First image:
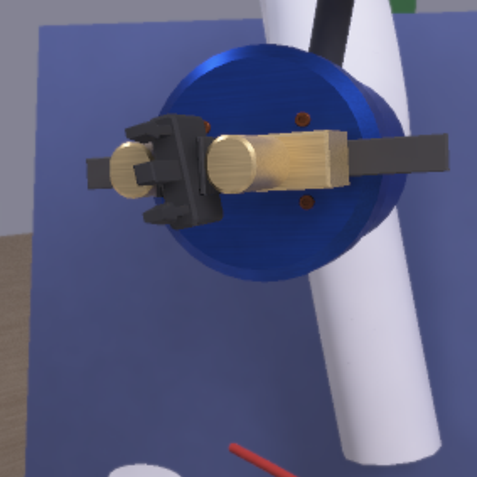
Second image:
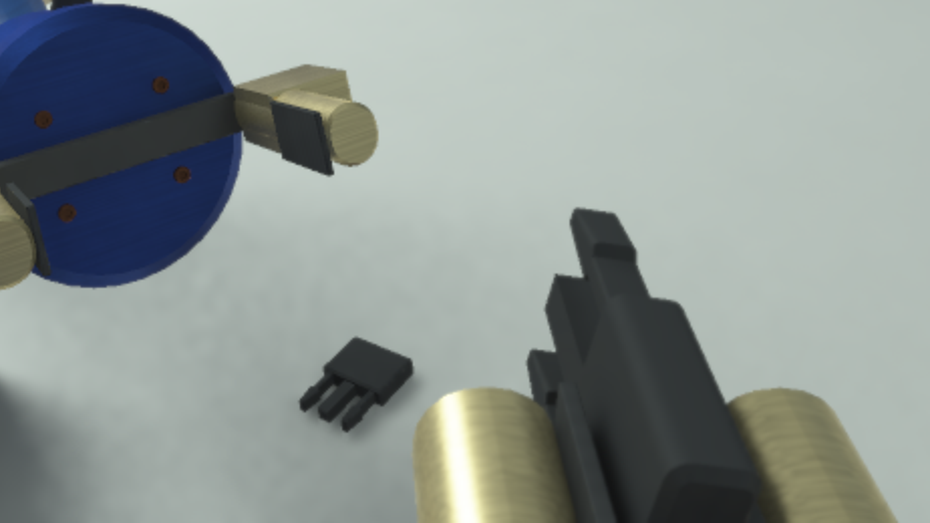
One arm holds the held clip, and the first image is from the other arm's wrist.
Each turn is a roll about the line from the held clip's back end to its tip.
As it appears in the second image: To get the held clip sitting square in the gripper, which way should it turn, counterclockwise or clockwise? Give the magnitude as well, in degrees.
10 degrees counterclockwise

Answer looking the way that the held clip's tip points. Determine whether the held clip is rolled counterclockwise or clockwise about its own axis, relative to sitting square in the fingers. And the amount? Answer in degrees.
10 degrees clockwise

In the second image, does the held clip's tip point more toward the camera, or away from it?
away
